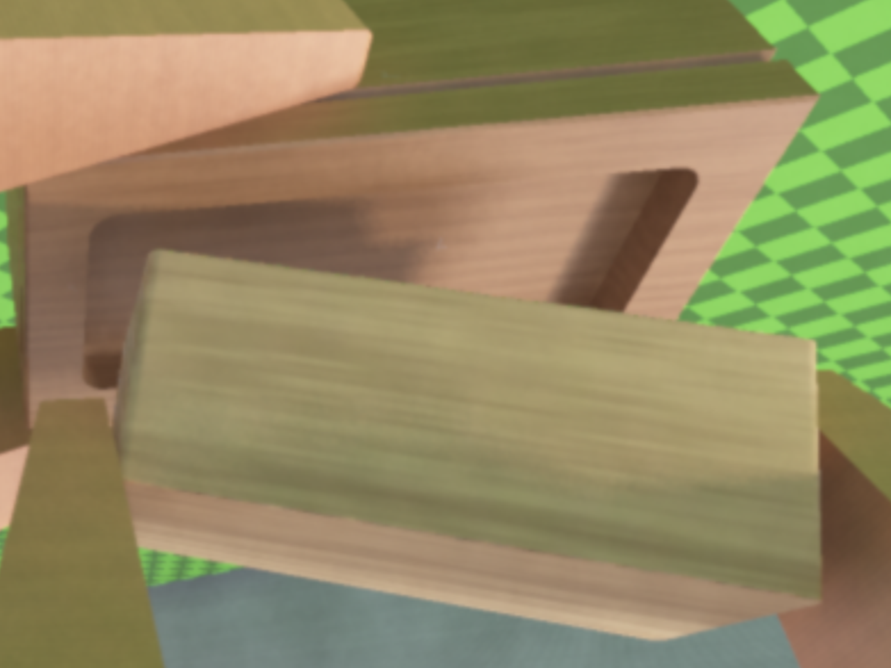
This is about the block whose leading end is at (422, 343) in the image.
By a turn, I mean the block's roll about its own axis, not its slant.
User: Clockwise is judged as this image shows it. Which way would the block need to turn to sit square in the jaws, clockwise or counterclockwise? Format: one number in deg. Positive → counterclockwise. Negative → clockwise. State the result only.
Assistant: -3

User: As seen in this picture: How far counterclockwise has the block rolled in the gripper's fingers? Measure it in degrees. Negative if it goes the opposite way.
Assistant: 3

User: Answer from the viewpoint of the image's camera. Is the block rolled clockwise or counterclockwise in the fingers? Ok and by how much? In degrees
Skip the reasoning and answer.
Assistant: 3° counterclockwise
